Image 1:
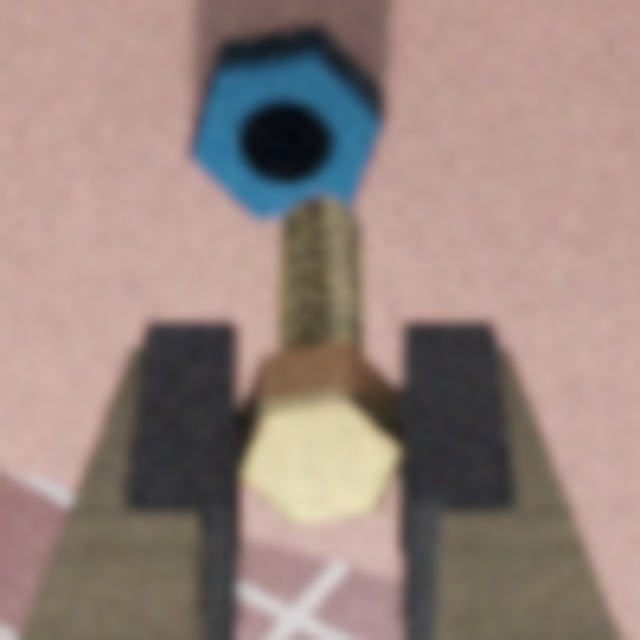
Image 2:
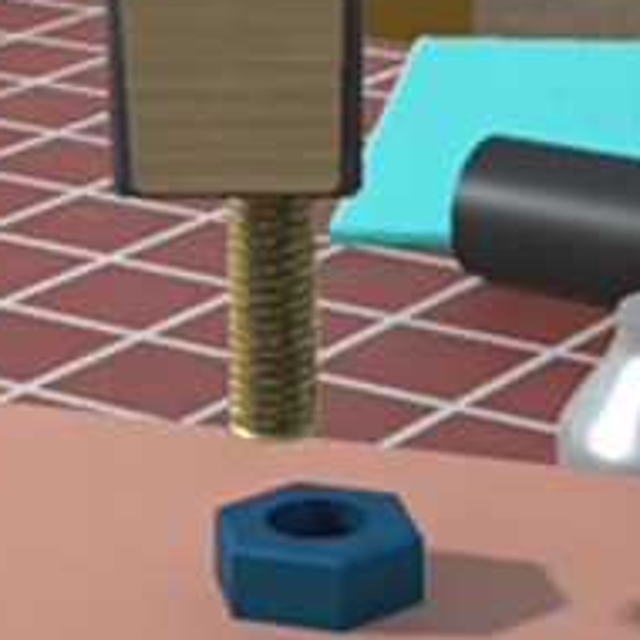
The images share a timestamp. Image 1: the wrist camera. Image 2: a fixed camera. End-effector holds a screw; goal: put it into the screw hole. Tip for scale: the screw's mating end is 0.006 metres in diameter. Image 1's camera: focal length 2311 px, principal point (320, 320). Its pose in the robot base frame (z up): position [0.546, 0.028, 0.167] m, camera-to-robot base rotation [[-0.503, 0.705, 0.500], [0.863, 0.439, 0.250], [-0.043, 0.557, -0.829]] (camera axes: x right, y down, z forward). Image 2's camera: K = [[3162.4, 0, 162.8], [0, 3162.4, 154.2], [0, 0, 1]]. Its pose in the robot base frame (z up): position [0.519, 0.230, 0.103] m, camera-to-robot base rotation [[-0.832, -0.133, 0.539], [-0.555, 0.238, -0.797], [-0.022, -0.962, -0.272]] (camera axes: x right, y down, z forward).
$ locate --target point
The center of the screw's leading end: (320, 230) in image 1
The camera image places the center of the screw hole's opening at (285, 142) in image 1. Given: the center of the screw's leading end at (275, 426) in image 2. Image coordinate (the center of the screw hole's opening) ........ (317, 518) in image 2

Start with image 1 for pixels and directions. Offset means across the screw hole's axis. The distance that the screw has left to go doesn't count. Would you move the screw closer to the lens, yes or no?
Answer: Yes
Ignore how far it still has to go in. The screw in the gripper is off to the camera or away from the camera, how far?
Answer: Away from the camera, 2 mm.
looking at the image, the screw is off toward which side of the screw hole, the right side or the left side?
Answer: the right side
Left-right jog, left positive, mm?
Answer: 3 mm
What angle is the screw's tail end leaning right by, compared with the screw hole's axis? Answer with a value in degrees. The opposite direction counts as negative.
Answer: 2
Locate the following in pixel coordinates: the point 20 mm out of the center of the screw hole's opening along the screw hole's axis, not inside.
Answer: (268, 295)
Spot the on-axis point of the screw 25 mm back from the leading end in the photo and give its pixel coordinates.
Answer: (320, 446)
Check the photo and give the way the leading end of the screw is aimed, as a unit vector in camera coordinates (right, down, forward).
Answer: [0.00, -0.56, 0.83]
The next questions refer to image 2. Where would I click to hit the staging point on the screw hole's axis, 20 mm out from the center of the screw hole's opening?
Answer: (314, 230)
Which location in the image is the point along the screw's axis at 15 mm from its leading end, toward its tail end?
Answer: (272, 208)
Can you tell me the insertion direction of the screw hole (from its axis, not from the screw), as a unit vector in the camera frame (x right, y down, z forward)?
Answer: [0.02, 0.96, 0.27]
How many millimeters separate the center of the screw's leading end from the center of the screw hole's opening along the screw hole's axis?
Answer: 8 mm
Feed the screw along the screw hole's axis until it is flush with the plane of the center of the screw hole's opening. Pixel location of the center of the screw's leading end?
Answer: (276, 535)
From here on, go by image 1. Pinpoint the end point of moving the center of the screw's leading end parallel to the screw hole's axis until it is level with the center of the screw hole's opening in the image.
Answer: (324, 175)
